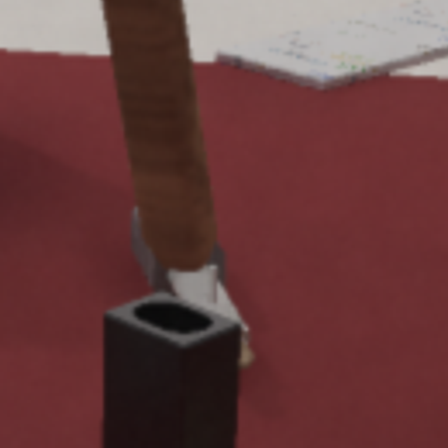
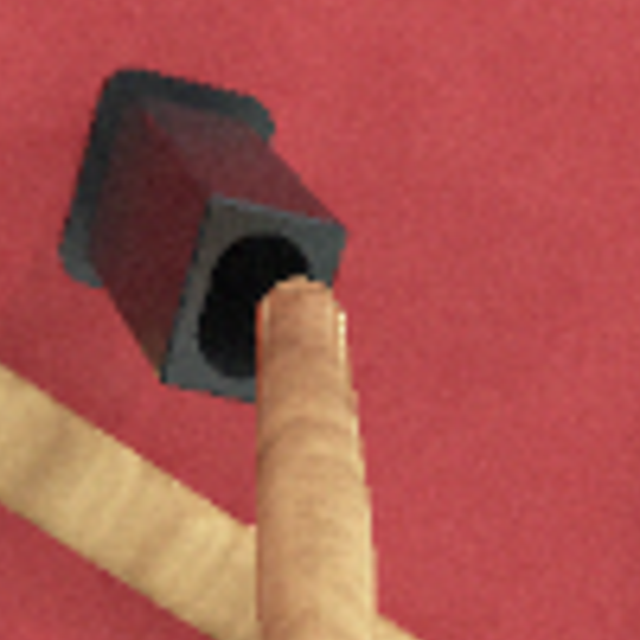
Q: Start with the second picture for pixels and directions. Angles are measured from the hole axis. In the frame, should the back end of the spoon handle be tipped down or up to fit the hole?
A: down
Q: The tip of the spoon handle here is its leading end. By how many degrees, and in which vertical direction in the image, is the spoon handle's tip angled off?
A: 5° down
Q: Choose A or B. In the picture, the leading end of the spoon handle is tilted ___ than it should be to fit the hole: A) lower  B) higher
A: A
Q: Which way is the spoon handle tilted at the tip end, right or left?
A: Right
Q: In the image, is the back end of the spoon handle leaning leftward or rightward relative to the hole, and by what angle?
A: Leftward, 12°
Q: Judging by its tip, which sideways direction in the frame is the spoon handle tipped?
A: Right
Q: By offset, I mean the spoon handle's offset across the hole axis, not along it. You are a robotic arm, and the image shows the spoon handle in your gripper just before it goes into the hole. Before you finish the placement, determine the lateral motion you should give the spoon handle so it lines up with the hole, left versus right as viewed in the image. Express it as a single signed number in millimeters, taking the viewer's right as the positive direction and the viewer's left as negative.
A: -1.9 mm
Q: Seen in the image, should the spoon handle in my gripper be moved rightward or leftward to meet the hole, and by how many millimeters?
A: Leftward, 1.9 mm
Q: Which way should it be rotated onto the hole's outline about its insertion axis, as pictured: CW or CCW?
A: CW
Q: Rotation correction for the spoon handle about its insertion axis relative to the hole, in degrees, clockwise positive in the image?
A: +16
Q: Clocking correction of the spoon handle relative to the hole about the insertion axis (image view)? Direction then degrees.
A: CW 16 deg
